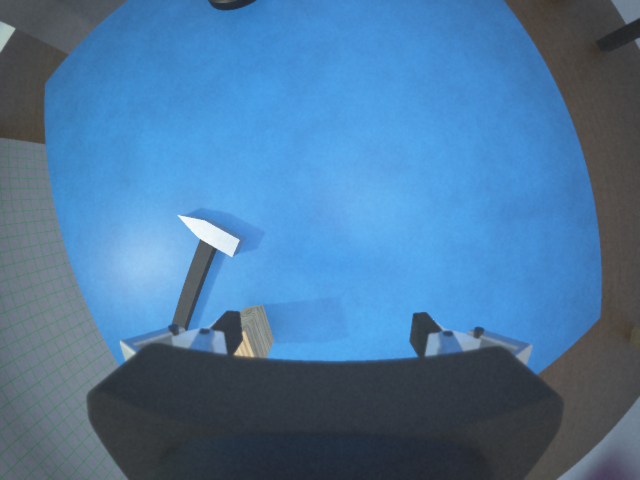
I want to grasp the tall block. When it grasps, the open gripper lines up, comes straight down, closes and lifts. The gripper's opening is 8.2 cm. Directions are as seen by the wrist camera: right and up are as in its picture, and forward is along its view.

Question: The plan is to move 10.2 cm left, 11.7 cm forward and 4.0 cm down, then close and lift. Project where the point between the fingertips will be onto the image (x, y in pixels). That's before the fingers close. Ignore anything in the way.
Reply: (219, 323)

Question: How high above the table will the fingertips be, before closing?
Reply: 5.2 cm

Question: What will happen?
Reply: It slips out as the fingers close.
